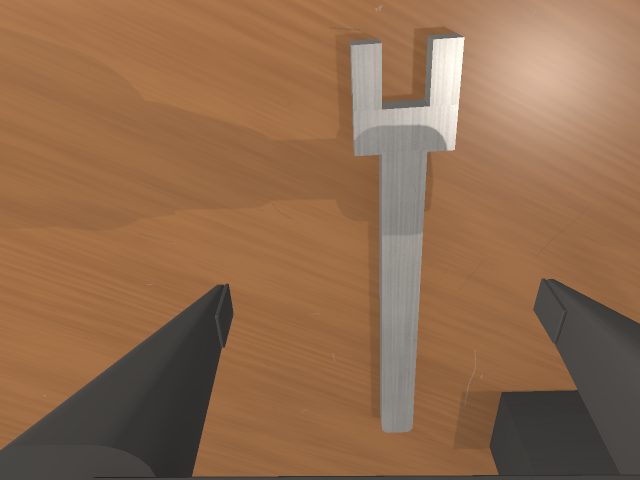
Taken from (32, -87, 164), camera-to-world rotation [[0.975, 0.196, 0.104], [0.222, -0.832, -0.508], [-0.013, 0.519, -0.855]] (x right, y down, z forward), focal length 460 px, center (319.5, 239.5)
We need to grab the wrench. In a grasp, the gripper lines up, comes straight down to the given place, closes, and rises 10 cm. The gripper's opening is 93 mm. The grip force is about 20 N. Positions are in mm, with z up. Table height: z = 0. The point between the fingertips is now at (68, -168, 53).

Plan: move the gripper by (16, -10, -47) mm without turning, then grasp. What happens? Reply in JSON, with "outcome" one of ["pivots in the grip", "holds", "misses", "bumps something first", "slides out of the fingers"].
{"outcome": "holds"}
